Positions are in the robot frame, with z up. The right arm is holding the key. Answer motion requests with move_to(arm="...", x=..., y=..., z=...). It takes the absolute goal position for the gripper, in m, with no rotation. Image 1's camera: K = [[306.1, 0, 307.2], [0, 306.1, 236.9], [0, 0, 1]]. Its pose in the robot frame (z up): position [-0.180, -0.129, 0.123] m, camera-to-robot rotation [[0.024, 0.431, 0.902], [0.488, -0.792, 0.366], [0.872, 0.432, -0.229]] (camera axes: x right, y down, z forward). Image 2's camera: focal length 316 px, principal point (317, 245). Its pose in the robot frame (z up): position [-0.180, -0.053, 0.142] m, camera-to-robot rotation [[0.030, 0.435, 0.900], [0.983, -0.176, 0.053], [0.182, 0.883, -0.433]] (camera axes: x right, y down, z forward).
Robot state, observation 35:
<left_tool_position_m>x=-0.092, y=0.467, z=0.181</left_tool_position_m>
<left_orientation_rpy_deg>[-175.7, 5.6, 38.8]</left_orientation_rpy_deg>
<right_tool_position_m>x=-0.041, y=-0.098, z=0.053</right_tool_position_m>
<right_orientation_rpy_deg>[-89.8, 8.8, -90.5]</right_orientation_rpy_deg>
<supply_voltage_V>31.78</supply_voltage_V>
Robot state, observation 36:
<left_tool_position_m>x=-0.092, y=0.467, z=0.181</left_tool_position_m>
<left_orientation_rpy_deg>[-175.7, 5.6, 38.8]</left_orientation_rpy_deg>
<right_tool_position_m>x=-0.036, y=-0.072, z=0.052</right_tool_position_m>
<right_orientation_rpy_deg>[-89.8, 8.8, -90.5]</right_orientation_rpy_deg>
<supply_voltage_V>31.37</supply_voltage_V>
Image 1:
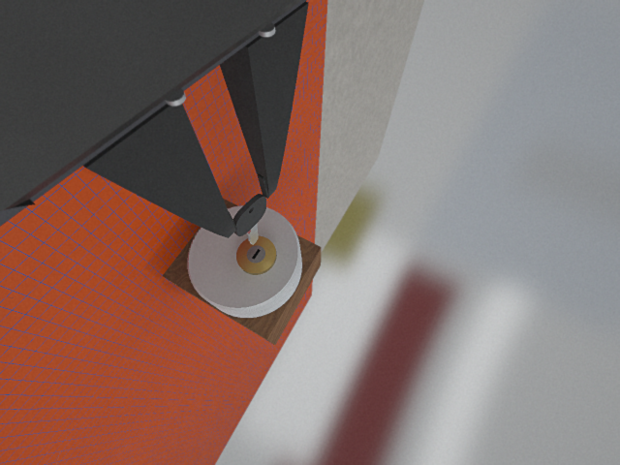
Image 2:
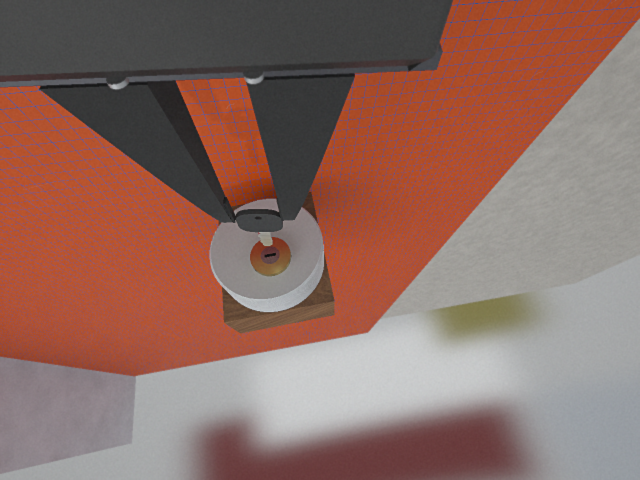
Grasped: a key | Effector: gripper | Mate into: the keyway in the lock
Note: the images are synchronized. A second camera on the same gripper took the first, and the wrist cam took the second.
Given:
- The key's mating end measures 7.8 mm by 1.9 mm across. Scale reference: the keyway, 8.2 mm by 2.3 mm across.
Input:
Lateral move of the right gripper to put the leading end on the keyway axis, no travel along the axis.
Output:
move_to(arm="right", x=-0.036, y=-0.073, z=0.051)
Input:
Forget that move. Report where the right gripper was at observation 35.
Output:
x=-0.041, y=-0.098, z=0.053
